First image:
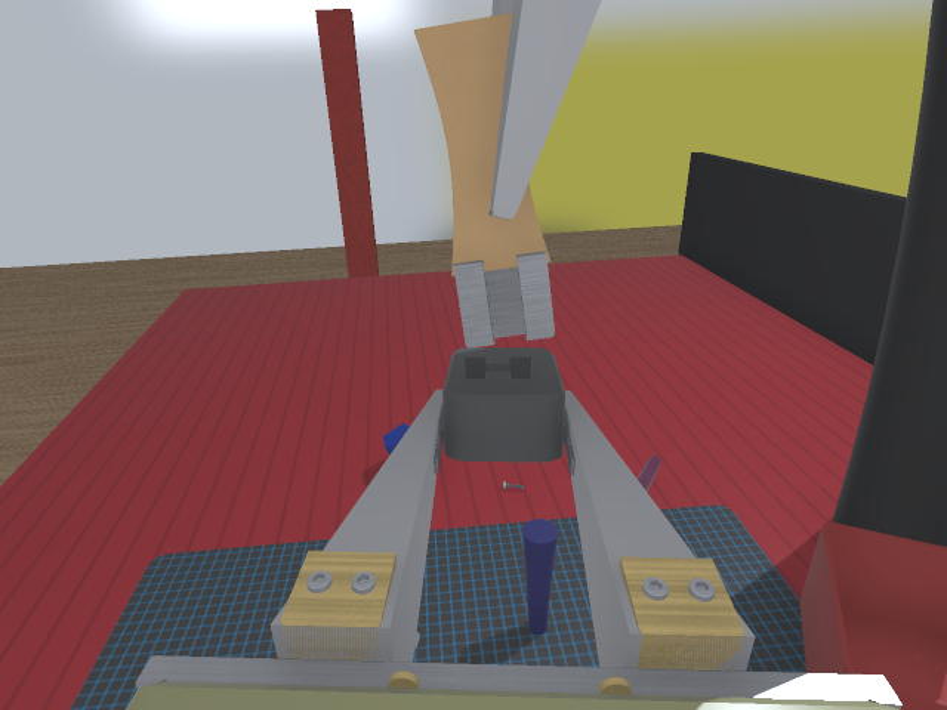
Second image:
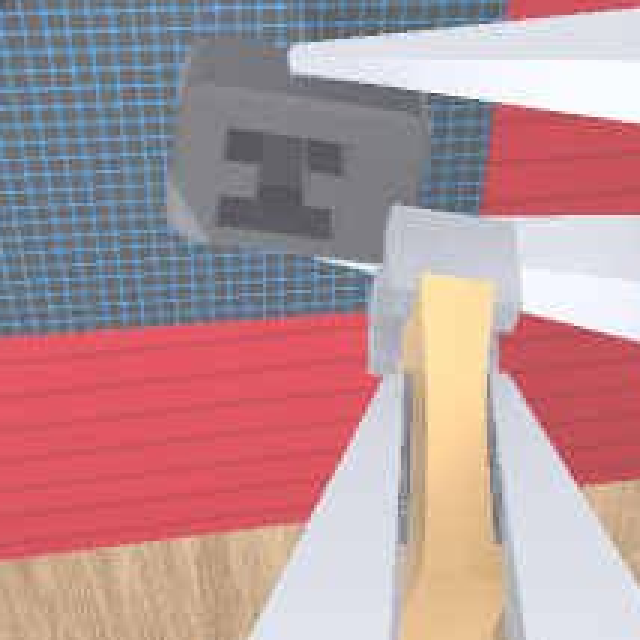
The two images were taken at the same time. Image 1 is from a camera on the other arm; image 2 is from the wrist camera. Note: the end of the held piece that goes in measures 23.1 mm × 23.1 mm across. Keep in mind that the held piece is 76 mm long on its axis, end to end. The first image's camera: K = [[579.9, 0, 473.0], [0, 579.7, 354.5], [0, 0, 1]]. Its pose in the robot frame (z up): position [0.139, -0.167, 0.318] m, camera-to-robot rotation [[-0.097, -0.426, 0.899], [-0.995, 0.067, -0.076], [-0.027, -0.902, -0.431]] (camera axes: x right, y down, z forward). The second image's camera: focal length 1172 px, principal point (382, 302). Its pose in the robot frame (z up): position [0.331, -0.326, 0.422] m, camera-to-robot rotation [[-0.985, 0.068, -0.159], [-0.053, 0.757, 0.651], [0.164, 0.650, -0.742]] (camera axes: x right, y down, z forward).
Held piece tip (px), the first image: (509, 332)
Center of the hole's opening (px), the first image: (498, 365)
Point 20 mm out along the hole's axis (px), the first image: (498, 307)
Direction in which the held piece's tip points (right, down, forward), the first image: [0.14, 0.95, 0.27]
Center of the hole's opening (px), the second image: (281, 188)
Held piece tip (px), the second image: (440, 255)
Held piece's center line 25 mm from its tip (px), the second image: (442, 355)
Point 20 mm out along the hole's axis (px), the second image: (278, 247)
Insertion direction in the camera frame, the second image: [-0.03, -0.63, 0.78]
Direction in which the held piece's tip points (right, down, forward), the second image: [0.02, -0.72, 0.69]
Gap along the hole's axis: 20.1 mm
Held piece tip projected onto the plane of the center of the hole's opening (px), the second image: (433, 196)
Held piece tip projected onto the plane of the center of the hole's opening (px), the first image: (508, 400)
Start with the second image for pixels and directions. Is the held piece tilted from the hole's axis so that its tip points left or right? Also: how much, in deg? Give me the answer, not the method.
3.1 deg right
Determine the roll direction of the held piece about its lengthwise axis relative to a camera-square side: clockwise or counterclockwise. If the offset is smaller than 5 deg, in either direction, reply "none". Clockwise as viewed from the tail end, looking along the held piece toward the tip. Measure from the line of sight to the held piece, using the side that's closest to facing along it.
Clockwise
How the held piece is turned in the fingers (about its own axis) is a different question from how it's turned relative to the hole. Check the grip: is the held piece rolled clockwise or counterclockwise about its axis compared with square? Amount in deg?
12.5 deg clockwise
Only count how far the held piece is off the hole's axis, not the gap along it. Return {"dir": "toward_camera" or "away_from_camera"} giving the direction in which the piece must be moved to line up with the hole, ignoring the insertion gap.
{"dir": "toward_camera"}
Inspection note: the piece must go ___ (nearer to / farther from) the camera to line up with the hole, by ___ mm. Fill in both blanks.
Nearer to, 3.1 mm
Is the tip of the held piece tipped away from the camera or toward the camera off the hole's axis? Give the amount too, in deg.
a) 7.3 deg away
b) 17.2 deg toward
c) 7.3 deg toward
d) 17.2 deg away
c
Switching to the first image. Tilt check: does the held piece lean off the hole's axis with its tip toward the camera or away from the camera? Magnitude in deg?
1.6 deg toward
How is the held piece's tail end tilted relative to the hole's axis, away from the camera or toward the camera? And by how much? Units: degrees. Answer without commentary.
1.6 deg away
